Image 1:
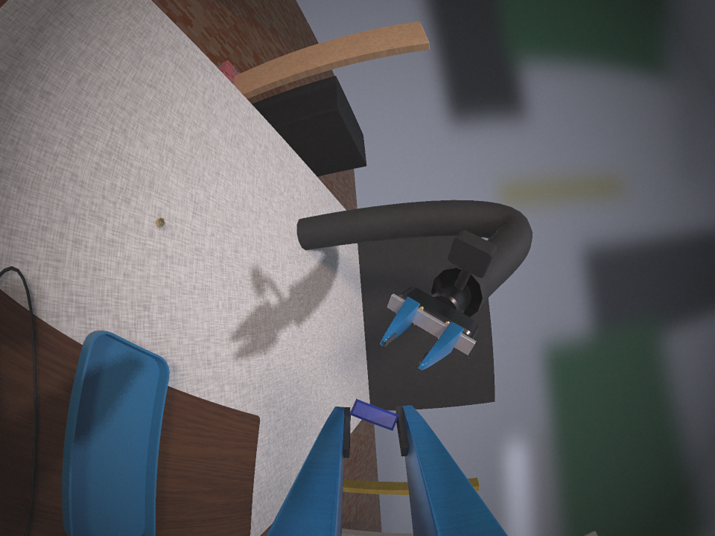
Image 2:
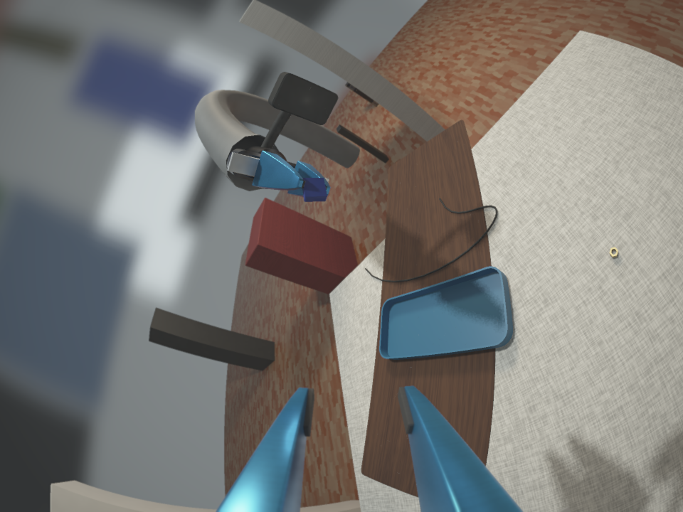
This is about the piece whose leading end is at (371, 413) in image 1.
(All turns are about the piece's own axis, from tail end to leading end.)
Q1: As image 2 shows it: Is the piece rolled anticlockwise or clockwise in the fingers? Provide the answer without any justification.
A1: Anticlockwise
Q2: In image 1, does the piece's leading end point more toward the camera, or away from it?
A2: Away
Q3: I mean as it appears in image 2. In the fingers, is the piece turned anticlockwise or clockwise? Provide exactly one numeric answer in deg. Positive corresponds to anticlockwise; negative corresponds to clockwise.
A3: 22
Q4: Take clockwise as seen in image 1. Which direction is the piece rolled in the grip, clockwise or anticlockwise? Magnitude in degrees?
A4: Clockwise, 22°
